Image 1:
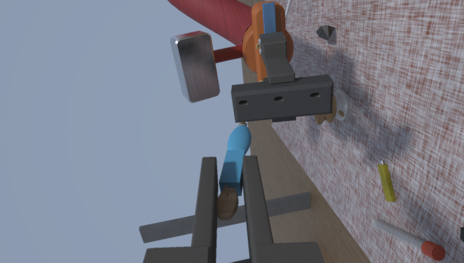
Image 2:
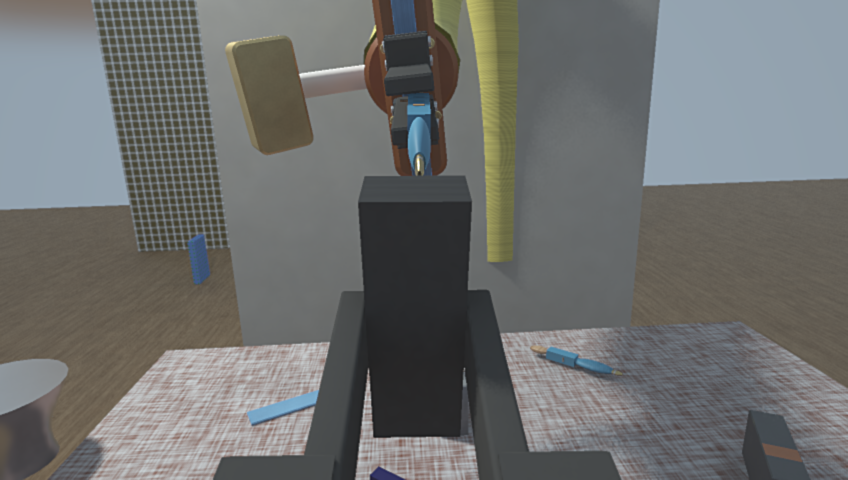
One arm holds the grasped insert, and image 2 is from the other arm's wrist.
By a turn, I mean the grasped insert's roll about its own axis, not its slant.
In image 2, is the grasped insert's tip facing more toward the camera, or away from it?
toward
